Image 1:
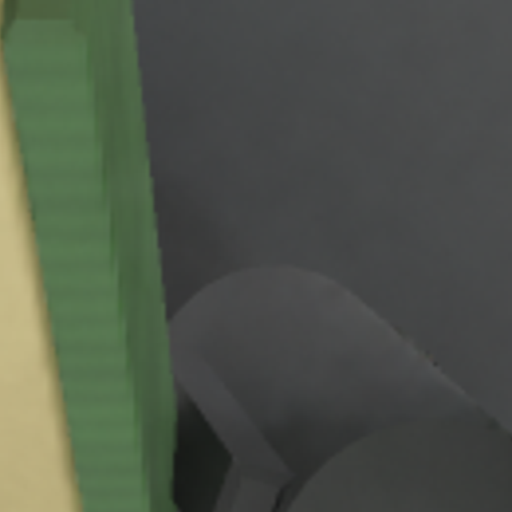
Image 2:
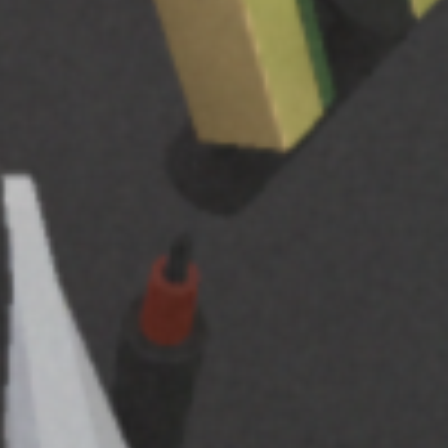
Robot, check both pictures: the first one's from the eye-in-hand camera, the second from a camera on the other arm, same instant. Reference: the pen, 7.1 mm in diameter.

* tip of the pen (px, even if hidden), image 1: [305, 383]
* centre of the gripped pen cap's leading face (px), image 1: [270, 387]
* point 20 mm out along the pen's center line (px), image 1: [253, 348]
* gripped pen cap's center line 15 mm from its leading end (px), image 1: [332, 461]
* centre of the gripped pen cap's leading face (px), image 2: [204, 177]
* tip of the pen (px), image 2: [182, 238]
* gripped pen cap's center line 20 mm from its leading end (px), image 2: [298, 71]
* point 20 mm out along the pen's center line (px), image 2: [201, 140]
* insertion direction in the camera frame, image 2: [0.03, 0.62, 0.78]
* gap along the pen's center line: 14 mm
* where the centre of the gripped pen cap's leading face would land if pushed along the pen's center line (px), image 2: [191, 243]
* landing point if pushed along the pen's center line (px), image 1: [304, 408]

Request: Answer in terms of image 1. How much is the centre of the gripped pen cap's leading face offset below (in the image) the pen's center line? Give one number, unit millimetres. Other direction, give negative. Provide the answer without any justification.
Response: +1

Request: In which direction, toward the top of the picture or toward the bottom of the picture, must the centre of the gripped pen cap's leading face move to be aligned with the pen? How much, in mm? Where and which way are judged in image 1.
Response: up, 1 mm

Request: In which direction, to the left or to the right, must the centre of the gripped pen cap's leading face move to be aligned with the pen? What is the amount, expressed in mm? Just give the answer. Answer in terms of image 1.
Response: 0 mm

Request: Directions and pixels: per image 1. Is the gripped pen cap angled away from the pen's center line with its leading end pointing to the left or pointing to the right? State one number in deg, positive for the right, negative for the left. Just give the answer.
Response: -18

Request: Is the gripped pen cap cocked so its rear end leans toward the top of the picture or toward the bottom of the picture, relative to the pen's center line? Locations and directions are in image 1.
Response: down

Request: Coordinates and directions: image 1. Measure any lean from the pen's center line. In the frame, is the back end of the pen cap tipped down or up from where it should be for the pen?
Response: down

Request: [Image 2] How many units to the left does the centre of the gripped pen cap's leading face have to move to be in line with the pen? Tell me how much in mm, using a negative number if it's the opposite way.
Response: +1
